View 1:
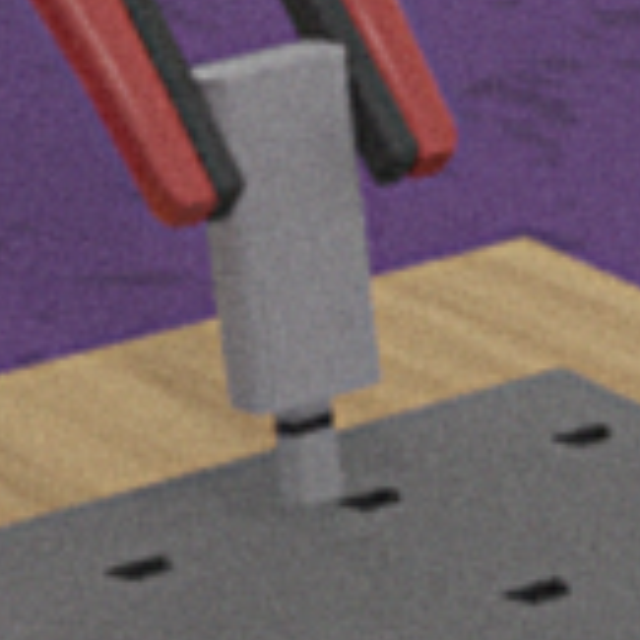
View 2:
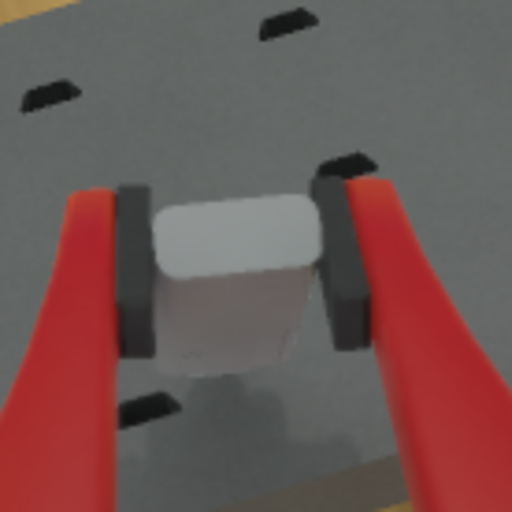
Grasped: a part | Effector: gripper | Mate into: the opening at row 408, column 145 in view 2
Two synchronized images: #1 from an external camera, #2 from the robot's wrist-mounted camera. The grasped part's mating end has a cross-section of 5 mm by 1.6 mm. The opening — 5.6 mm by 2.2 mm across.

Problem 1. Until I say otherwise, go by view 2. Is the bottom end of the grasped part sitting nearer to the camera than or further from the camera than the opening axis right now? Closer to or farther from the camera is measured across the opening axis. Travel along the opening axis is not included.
Further

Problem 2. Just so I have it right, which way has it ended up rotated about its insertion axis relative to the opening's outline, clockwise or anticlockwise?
Clockwise

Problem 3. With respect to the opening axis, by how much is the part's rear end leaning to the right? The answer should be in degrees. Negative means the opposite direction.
5

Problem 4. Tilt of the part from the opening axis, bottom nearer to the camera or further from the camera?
Further

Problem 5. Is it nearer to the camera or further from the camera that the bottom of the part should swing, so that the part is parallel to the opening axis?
Nearer

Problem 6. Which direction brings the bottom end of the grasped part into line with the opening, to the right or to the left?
Left

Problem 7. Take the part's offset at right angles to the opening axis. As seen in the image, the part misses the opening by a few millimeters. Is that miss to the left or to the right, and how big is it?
To the right, 6.5 mm
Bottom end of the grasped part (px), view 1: (317, 497)
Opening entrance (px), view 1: (373, 500)
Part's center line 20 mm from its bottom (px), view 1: (286, 237)
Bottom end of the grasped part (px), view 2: (216, 366)
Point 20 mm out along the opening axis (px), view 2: (112, 291)
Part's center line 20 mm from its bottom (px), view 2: (228, 294)
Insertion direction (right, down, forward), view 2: [0.13, 0.52, 0.85]
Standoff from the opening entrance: 2.1 mm
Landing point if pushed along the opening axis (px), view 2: (218, 377)
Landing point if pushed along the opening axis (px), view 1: (314, 523)
